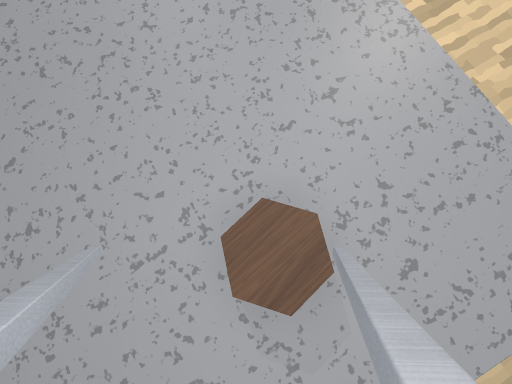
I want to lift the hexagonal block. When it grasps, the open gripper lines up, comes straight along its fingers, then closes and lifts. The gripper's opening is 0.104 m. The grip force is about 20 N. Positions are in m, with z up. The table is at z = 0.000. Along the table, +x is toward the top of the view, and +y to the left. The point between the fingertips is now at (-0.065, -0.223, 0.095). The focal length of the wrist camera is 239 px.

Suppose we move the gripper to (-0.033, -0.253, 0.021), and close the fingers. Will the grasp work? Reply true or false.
false

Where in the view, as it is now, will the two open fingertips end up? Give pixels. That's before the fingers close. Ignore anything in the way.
(207, 202) and (341, 202)

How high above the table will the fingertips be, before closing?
0.021 m

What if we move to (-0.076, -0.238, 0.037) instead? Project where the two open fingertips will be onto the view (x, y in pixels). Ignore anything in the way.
(178, 261) and (332, 263)

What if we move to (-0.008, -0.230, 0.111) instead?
(109, 116) and (349, 112)

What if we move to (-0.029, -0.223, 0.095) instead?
(112, 172) and (327, 170)

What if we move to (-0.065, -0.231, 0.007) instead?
(183, 245) and (311, 245)

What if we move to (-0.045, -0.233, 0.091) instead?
(134, 206) and (349, 206)

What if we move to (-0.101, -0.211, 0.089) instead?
(75, 329) and (305, 333)
